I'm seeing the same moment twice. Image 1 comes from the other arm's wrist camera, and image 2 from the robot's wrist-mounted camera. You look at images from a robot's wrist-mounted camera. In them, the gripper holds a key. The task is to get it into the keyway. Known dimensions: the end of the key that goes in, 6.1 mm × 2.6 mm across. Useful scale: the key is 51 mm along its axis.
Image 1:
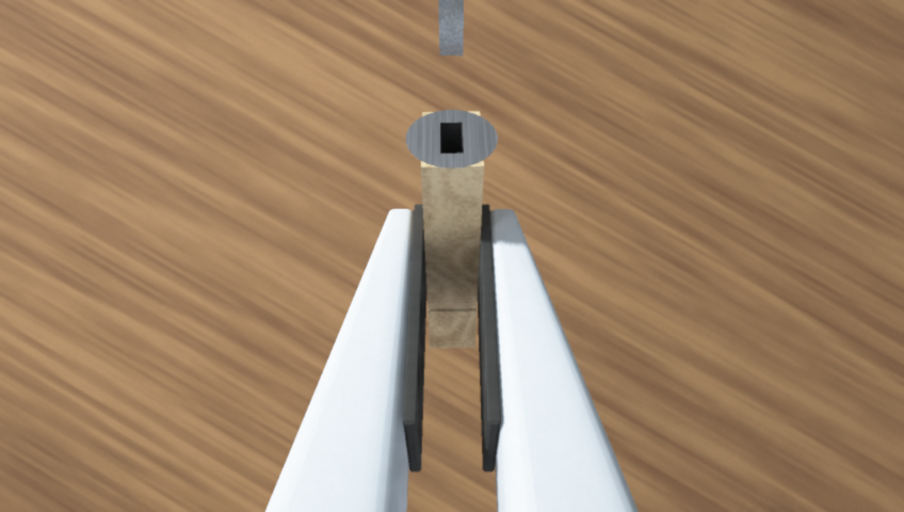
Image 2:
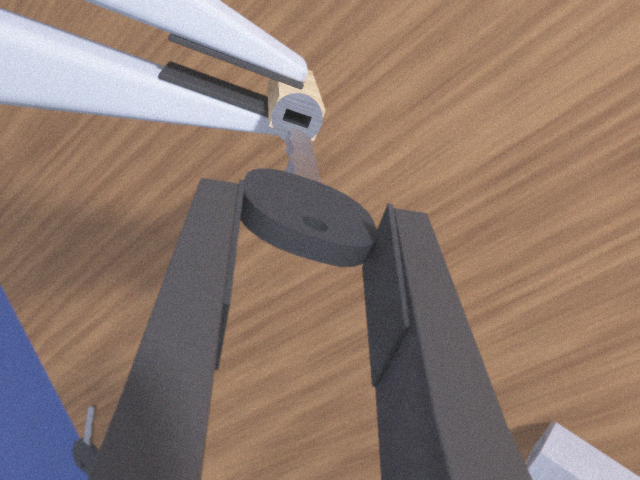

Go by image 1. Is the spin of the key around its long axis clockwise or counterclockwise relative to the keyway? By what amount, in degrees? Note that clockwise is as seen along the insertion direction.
2 degrees clockwise
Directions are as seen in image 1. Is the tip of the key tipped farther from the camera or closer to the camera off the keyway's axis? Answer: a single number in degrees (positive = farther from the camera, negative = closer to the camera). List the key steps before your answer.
If it were straight, the key would be seen about 59° from end-on
It's seen about 59° from end-on
Its tail end leans 59 - 59 = 0°
Answer: 0
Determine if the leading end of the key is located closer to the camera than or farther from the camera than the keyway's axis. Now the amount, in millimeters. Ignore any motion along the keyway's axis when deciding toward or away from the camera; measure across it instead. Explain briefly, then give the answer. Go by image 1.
Image 1: tip at [451, 51], keyway at [451, 137]
Image 2: tip at [294, 134], keyway at [297, 118]
Let g be the gap along the axis, d the offset away from image 1's camera, and s the offset to the right in image 1
s ≈ 0.0 mm
In image 1 it looks 9.7 mm out along the axis: 0.78 g + 0.62 d = 9.7
In image 2 it looks -1.2 mm across the axis (right is positive): 0.86 d - 0.5 s = -1.2
Solving: g = 13.5 mm, d = -1.4 mm
Answer: 1.4 mm closer
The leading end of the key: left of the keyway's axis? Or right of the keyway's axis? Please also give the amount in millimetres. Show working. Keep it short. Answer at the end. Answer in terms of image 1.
Tip at [451, 51], keyway at [451, 137]
Gap along the axis ≈ 13.4 mm
Pushed straight in, it lands at [451, 144]
Its miss has a component of 0.2 px left
Scale that way ≈ 7.65 px/mm
Offset = 0.2 / 7.65 = 0.0 mm
Answer: 0.0 mm
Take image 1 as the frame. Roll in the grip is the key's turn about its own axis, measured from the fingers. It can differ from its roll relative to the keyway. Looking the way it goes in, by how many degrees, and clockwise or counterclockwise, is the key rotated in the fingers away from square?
It's rotated 10° clockwise away from square.
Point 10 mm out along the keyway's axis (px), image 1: [451, 70]
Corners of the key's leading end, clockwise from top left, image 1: [440, 47], [462, 47], [462, 55], [439, 55]
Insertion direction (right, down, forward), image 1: [0.00, 0.66, 0.75]
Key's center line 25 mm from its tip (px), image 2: [301, 178]
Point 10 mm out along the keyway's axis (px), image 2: [299, 131]
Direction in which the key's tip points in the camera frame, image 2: [-0.09, -0.47, 0.88]
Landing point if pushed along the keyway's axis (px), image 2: [291, 116]
